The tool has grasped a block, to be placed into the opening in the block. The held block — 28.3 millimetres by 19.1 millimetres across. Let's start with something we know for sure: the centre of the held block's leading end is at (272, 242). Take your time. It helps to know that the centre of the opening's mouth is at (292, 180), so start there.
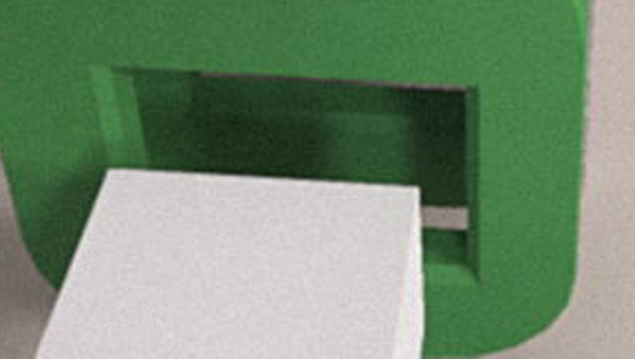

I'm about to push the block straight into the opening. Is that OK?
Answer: Yes. It's lined up and straight, so guide it straight in.
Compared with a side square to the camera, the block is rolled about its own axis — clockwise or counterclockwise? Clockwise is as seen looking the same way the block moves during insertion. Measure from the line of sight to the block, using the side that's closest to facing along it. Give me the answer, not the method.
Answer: counterclockwise
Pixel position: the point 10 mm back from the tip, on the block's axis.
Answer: (250, 331)
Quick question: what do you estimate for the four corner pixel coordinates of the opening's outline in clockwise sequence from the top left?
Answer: (105, 76), (464, 96), (466, 277), (140, 255)
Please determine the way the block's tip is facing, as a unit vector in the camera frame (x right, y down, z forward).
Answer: [0.10, -0.54, 0.83]
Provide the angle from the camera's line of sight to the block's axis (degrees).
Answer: 50
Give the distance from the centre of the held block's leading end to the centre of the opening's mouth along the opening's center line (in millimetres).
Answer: 9
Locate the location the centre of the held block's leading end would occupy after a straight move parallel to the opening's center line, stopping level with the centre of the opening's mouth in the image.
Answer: (291, 168)
